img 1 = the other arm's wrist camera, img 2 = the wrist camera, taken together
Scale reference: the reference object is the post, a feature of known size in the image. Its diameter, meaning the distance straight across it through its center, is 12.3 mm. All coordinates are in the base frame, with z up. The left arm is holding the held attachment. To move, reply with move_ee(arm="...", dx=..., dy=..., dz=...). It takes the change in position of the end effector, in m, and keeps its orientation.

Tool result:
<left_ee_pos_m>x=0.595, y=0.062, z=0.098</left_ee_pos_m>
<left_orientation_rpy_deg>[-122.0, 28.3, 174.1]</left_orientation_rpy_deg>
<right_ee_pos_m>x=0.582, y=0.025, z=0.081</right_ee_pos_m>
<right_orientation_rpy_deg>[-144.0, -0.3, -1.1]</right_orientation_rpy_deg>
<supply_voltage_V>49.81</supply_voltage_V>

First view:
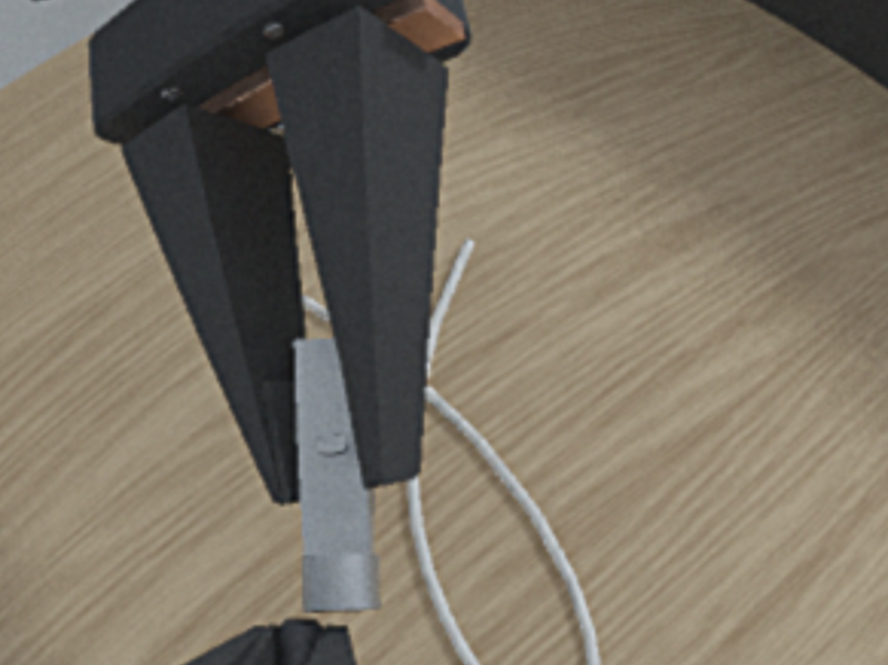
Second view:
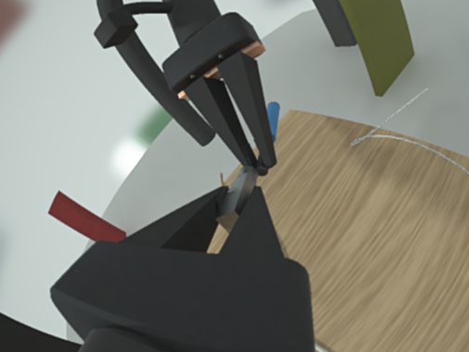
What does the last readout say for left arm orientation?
[-122.0, 28.3, 174.1]

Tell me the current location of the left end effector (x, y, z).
x=0.595, y=0.062, z=0.098
